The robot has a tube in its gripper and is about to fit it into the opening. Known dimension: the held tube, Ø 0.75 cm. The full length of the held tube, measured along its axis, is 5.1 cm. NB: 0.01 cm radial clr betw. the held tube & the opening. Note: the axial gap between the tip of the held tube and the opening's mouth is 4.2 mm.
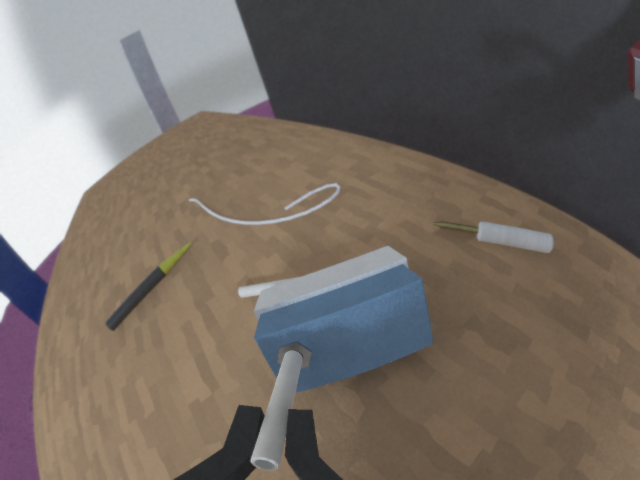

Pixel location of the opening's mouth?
(294, 357)
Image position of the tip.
(293, 357)
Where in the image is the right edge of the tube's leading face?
(302, 358)
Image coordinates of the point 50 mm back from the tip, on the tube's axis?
(265, 461)
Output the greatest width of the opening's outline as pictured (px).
18 px
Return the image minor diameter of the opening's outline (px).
14 px
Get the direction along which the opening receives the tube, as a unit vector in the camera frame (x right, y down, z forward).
[-0.08, -0.19, 0.98]
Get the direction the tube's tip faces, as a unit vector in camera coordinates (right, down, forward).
[0.06, -0.19, 0.98]
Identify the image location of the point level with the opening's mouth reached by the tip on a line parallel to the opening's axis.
(293, 352)
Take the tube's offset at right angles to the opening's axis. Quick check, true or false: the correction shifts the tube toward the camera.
False
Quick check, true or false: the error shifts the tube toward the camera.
True
